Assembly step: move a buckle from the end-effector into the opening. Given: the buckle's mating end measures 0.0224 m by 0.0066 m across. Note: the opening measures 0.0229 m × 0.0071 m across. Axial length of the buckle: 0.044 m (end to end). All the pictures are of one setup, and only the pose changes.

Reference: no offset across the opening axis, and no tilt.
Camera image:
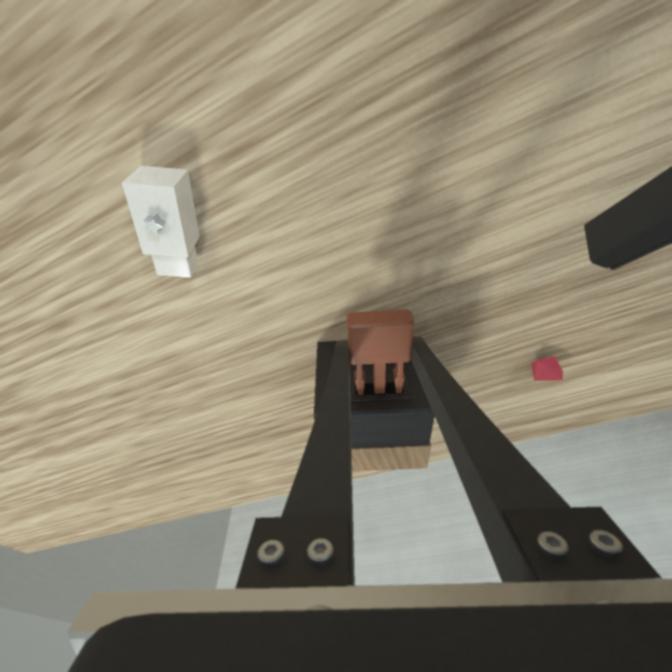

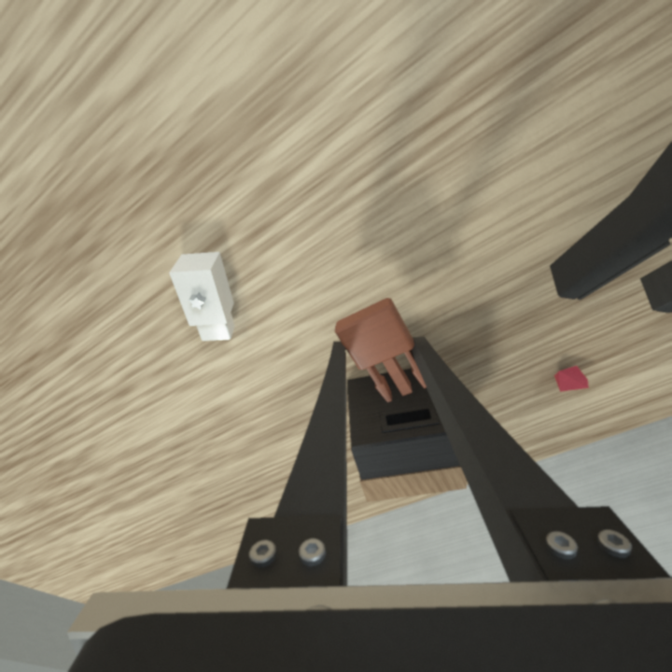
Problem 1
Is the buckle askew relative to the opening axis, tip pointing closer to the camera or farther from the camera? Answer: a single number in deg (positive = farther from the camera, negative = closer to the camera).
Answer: -8
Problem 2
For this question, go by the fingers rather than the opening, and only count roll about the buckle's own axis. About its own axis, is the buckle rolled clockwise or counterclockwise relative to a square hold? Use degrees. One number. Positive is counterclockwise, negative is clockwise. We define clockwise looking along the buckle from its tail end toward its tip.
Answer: -3
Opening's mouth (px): [408, 417]
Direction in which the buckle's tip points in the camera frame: [0.50, 0.76, 0.42]

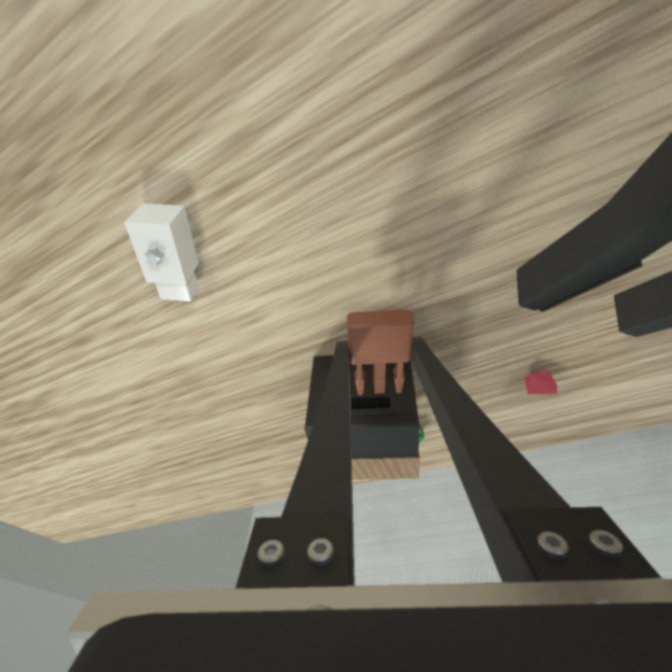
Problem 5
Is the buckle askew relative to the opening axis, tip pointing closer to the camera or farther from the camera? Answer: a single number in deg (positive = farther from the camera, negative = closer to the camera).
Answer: 0
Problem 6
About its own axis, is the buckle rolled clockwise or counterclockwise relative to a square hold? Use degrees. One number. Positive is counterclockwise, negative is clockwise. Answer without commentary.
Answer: 0
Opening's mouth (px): [367, 402]
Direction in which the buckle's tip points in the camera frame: [0.07, 0.73, 0.68]
